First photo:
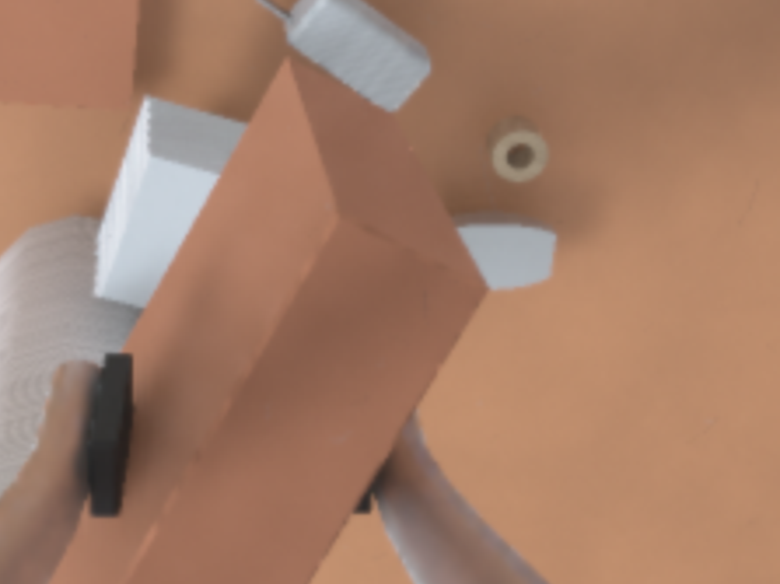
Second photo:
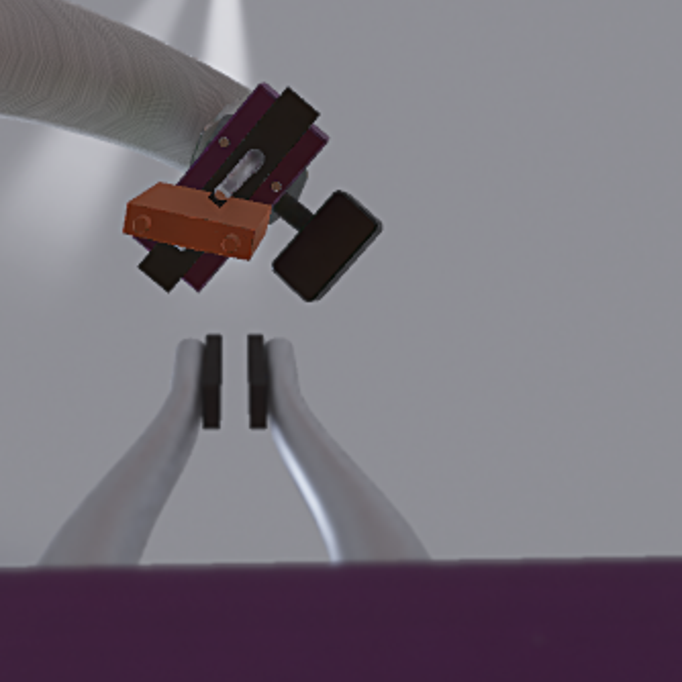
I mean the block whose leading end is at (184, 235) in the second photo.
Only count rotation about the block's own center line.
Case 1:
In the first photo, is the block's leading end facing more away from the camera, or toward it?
away
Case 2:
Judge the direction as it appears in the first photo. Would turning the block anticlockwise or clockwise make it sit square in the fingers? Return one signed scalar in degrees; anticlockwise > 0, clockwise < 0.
29
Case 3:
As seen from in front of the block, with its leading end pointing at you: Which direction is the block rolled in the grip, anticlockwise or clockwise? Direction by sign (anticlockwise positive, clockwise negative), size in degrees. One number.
29
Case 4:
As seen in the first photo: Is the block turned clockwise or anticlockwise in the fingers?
clockwise
